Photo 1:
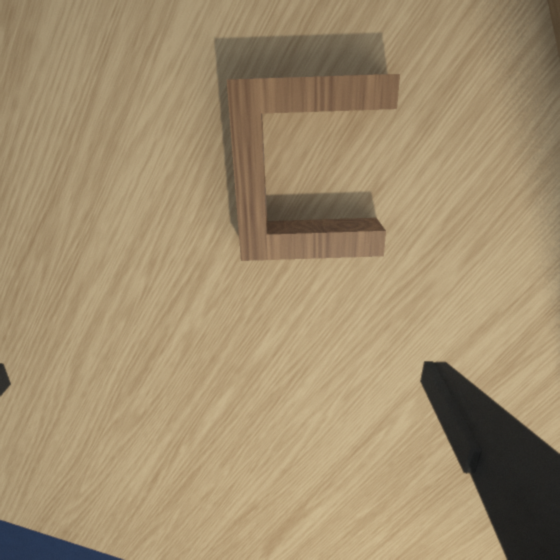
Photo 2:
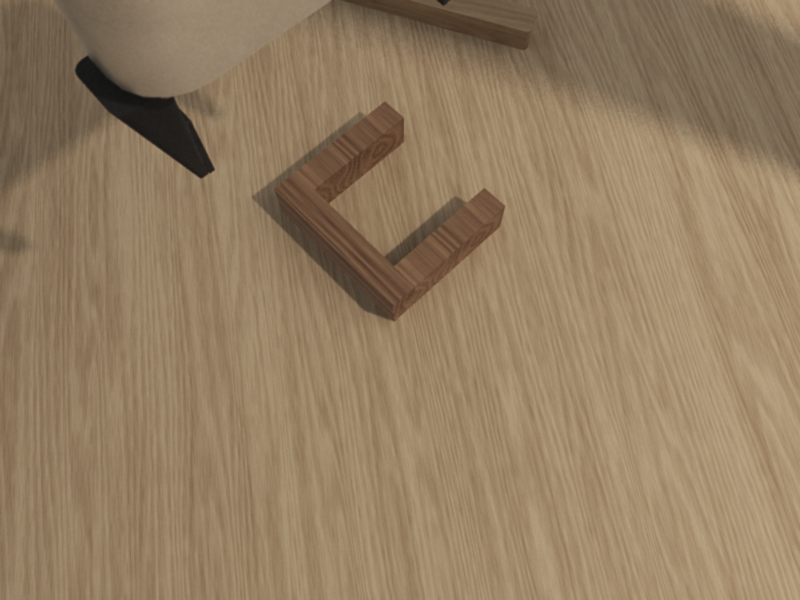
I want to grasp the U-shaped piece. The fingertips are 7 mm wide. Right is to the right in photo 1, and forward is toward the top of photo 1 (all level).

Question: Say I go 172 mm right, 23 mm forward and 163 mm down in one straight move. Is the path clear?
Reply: Yes
